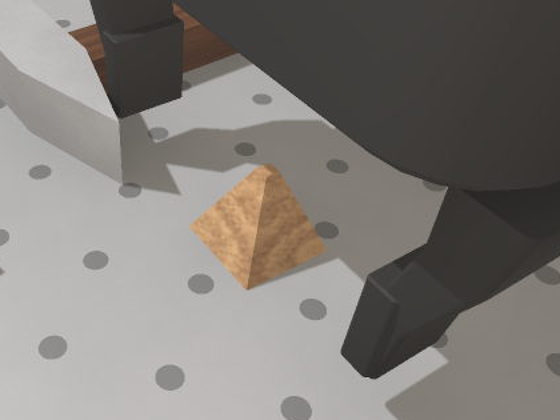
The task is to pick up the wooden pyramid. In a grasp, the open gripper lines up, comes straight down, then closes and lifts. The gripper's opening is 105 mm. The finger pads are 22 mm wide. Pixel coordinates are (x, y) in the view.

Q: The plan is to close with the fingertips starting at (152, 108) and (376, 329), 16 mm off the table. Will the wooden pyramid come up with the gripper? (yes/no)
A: yes
